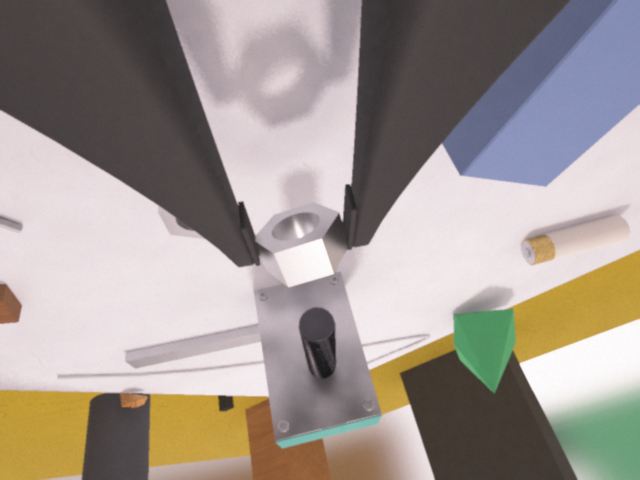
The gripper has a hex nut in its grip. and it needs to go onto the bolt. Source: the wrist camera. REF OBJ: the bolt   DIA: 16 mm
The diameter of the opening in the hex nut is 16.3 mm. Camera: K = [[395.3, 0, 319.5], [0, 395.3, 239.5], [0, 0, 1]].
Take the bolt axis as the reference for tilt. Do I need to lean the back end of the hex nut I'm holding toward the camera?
Yes.

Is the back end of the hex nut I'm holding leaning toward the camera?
No.

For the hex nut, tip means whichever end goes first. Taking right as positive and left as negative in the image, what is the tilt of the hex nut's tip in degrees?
11°

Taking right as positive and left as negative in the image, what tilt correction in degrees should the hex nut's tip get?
-11°

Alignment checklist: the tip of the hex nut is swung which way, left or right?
right

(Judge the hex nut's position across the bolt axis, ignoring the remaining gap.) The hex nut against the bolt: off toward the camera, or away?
away

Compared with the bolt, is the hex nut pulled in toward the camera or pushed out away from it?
Pushed out
